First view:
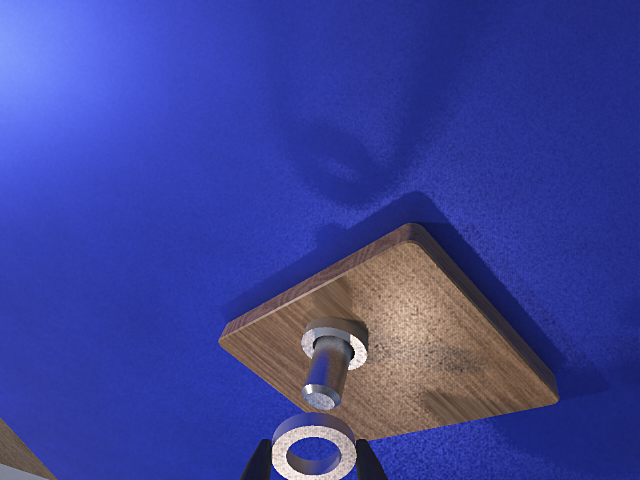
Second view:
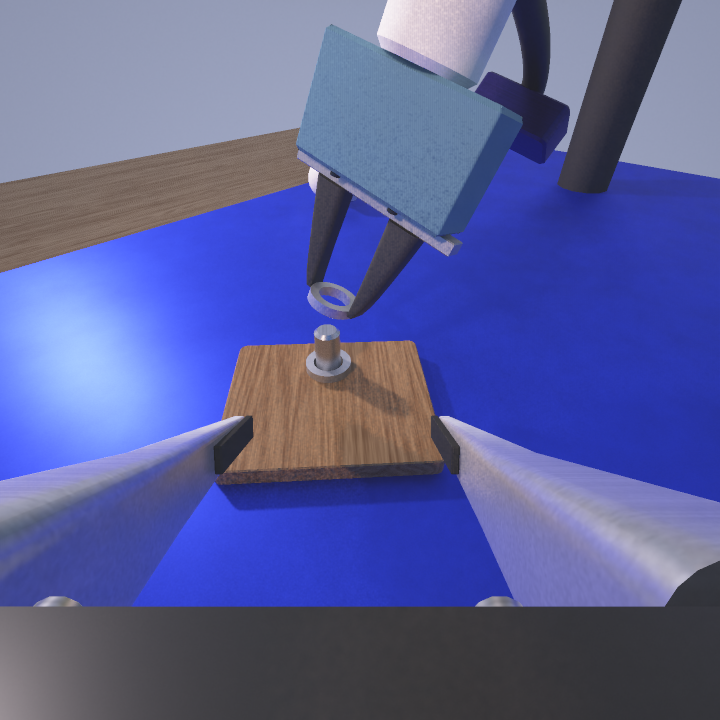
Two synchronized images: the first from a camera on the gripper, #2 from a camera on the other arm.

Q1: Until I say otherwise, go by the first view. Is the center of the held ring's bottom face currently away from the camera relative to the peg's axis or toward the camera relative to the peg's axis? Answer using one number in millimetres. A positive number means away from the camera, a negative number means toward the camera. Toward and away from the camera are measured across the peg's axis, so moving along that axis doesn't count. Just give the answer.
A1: -3.1
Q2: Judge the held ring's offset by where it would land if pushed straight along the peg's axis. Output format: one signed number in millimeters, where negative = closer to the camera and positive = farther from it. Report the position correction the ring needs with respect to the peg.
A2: 3.1
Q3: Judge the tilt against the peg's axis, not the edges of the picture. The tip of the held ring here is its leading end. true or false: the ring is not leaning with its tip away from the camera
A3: false
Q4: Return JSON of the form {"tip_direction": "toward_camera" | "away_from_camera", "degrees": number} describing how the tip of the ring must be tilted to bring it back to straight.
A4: {"tip_direction": "toward_camera", "degrees": 17}
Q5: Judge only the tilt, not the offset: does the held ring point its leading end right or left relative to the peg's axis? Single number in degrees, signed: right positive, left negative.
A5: -12
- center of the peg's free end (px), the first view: (319, 401)
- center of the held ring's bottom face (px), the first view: (313, 441)
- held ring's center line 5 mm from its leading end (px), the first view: (313, 455)
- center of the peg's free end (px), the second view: (326, 329)
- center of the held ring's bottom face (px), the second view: (331, 304)
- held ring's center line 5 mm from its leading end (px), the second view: (334, 297)
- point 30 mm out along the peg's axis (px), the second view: (324, 282)
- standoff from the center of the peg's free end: 16.1 mm
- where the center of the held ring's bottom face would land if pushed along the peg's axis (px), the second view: (332, 328)
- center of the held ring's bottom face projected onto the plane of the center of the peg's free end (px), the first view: (325, 398)
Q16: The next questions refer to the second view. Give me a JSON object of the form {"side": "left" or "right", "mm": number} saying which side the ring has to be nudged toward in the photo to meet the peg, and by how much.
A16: {"side": "left", "mm": 3.4}
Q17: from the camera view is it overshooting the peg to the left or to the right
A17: to the right
